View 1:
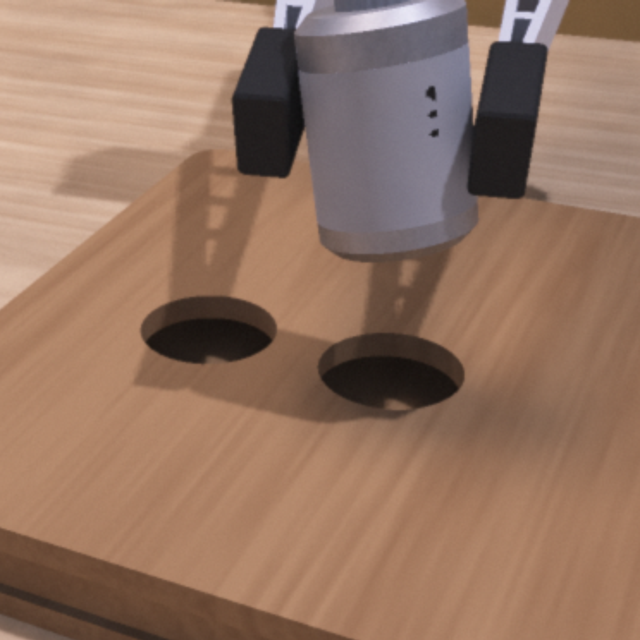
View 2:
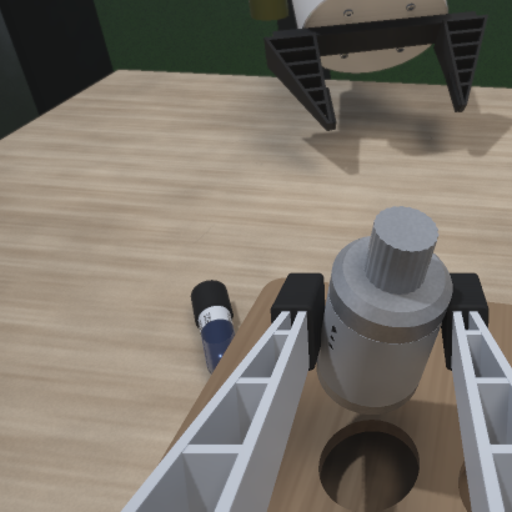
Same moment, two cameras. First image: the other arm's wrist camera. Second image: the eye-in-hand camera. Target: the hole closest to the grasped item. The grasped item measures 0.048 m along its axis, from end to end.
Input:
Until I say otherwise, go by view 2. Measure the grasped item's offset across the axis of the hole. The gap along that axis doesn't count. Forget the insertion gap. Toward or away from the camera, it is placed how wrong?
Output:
Too far away from the camera
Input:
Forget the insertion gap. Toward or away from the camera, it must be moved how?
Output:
Toward the camera
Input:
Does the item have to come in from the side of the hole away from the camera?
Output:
Yes
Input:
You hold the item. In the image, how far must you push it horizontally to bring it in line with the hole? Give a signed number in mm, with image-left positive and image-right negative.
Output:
+0.8 mm
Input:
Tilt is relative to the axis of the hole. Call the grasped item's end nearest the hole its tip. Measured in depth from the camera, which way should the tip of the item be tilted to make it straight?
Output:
Toward the camera
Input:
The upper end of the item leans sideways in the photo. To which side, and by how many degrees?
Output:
Right, 10°
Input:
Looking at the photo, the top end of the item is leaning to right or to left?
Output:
right
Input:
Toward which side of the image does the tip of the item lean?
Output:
Left
